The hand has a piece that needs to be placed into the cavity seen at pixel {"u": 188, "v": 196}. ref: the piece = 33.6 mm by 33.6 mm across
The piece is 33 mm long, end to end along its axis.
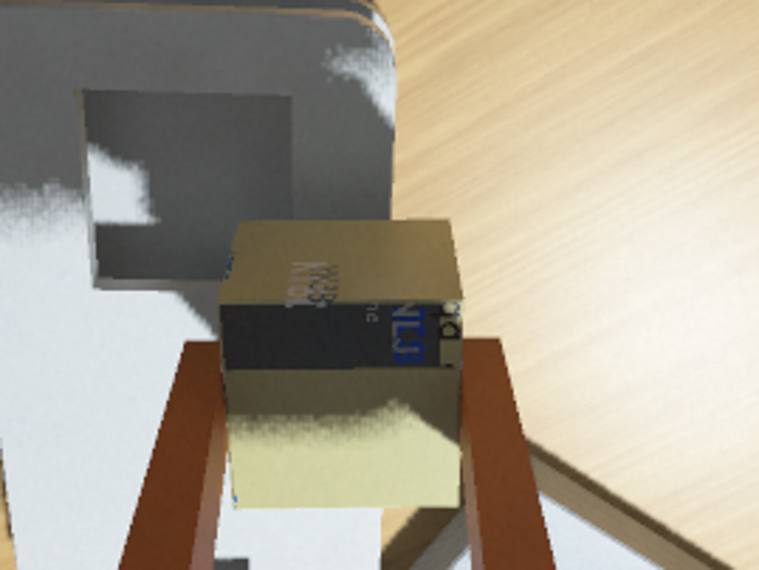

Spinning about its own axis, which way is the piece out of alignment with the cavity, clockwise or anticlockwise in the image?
It's out anticlockwise.
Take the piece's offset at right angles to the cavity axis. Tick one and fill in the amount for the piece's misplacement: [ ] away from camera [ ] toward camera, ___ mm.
Away from camera, 11.3 mm
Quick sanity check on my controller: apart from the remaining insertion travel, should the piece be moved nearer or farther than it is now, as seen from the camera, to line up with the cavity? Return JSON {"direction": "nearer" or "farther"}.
{"direction": "nearer"}
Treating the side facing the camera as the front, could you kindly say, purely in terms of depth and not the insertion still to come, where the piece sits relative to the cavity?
Behind it
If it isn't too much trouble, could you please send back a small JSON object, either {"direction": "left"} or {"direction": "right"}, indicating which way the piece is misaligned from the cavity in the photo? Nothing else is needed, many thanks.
{"direction": "right"}
